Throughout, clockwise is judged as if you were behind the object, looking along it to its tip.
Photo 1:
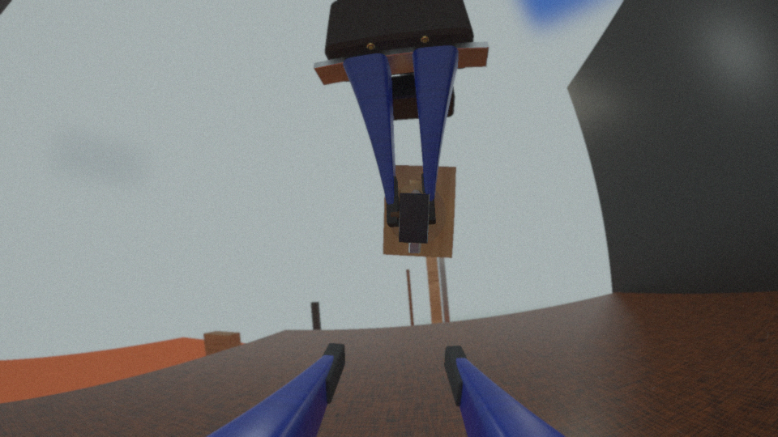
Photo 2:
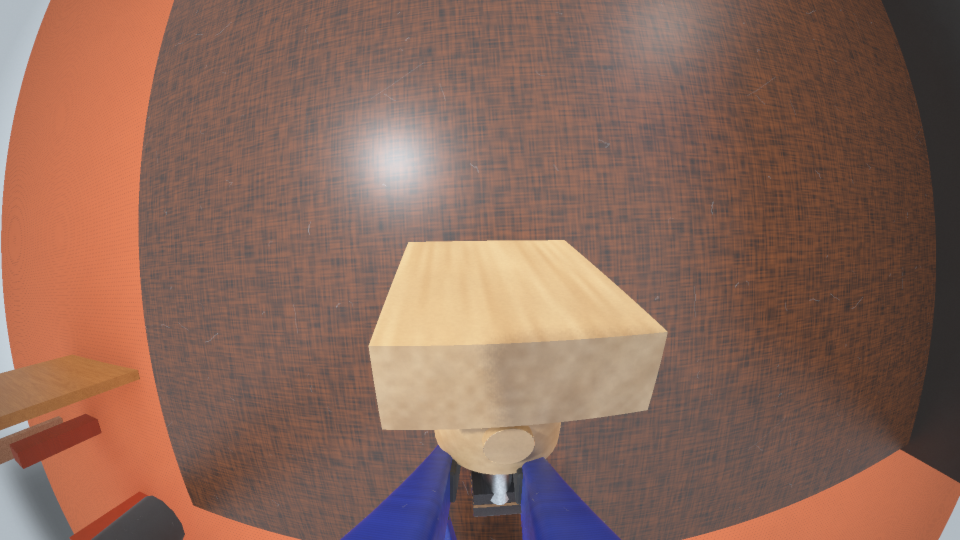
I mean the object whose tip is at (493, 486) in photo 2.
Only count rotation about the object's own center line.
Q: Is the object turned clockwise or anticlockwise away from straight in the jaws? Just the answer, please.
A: Anticlockwise
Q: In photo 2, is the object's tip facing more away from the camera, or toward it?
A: Away
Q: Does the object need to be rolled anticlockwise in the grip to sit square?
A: No
